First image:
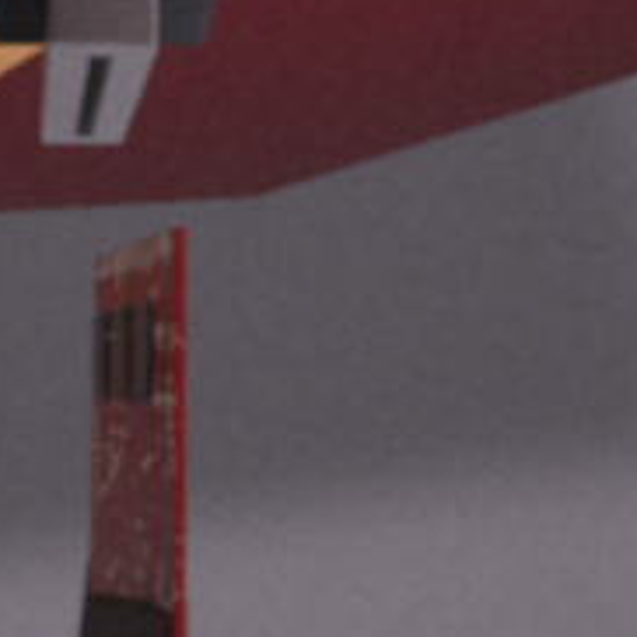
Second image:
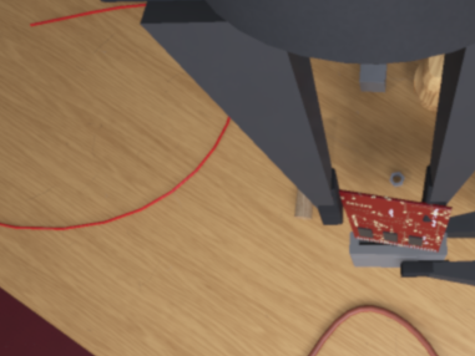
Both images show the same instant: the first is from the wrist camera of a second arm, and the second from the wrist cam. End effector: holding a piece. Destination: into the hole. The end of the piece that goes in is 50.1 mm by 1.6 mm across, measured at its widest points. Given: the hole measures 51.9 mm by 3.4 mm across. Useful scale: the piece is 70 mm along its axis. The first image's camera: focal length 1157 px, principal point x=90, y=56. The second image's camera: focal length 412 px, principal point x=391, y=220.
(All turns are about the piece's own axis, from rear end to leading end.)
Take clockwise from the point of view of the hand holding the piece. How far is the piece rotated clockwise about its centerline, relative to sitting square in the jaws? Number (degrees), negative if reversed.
13
